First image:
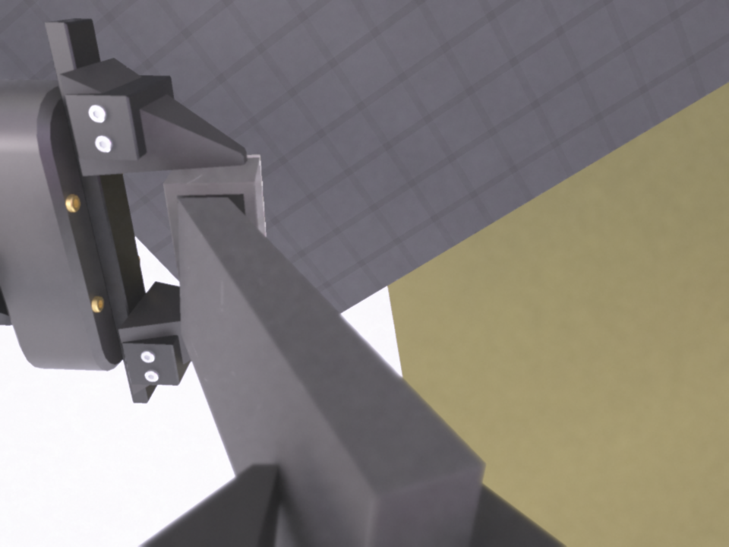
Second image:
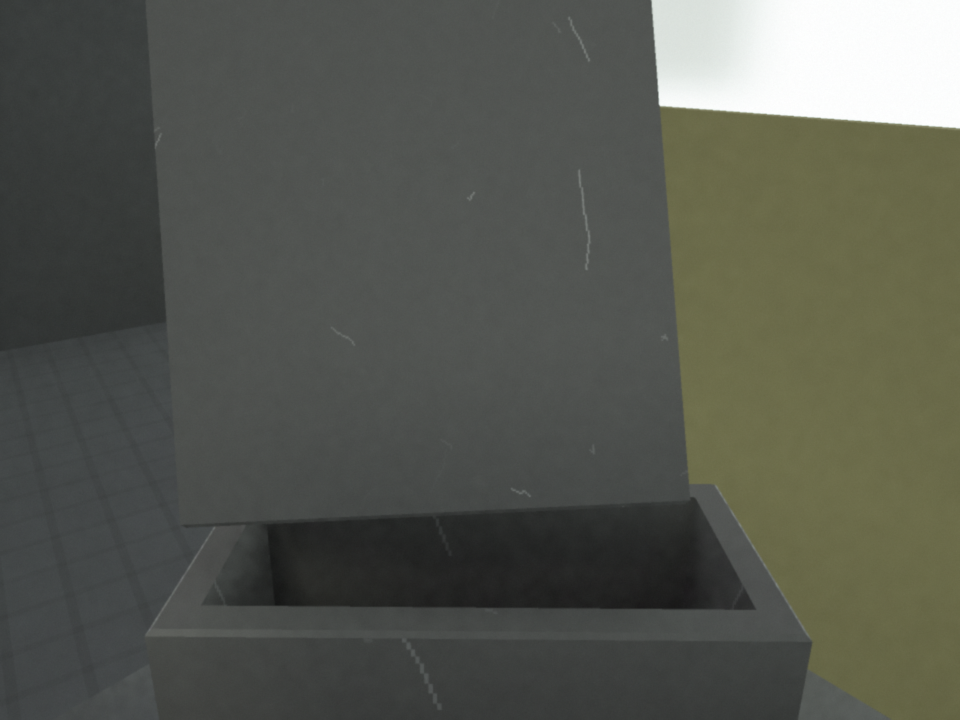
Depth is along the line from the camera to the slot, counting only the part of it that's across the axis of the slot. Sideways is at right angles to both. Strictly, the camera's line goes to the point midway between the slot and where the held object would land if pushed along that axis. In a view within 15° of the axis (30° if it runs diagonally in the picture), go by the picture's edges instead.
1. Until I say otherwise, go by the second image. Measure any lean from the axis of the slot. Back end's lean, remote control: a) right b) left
b
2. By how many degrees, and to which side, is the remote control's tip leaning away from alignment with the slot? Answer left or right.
4 degrees, right
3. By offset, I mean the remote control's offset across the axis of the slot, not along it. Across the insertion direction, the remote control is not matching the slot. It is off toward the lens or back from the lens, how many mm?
Toward the lens, 3.1 mm.
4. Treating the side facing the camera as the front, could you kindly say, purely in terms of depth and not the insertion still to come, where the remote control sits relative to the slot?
In front of it
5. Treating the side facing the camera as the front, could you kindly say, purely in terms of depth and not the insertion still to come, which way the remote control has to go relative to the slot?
Toward the back
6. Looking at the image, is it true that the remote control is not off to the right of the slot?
Yes
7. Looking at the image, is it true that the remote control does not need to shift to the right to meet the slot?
No
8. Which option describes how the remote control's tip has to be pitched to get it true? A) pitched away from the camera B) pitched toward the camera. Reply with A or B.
A
